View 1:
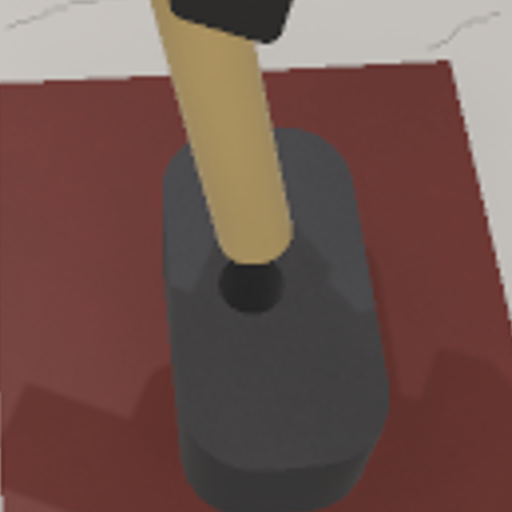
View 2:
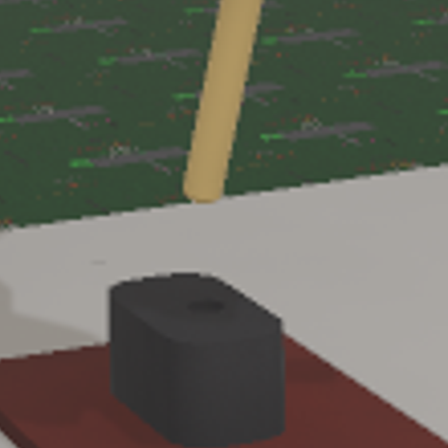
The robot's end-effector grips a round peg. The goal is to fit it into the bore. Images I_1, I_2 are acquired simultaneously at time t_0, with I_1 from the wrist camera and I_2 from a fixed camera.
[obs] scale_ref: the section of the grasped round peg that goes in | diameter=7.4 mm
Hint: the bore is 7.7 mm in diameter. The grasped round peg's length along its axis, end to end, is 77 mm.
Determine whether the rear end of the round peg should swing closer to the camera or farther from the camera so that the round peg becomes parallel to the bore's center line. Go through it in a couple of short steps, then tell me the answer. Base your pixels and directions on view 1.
Tip at (256, 238)
20 mm back along its center line: (226, 114)
If it were straight, that would be at (271, 132)
The difference has a component of 13.9 px farther from the camera
At about 9.77 px/mm, that's 13.9 / 9.77 = 1.4 mm
Its rear end leans asin(1.4 / 20) = 4° that way, so its tip points closer to the camera
Answer: closer
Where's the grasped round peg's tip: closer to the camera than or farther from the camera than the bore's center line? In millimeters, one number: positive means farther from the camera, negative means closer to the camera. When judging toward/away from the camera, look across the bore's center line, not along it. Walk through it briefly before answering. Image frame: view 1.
View 1: tip at (256, 238), bore at (251, 284)
View 2: tip at (200, 199), bore at (205, 306)
Let g be the gap along the axis, d the offset away from view 1's camera, and s the offset to the right in view 1
s ≈ -0.1 mm
In view 1 it looks 4.5 mm out along the axis: 0.43 g + 0.9 d = 4.5
In view 2 it looks 20.1 mm out along the axis: 0.95 g - 0.3 d - 0.05 s = 20.1
Solving: g = 19.8 mm, d = -4.4 mm
Answer: -4.4
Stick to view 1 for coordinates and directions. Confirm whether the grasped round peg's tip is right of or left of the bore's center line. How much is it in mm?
left, 0.1 mm
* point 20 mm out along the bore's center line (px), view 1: (263, 199)
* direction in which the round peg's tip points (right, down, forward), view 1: [0.07, 0.68, 0.73]
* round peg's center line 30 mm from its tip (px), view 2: (232, 46)
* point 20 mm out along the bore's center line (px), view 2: (203, 203)
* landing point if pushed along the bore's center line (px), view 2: (202, 299)
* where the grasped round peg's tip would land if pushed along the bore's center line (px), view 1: (246, 318)
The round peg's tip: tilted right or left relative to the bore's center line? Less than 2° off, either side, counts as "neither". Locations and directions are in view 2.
left
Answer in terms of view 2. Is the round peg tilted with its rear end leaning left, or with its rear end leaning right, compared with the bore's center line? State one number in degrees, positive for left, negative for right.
-12
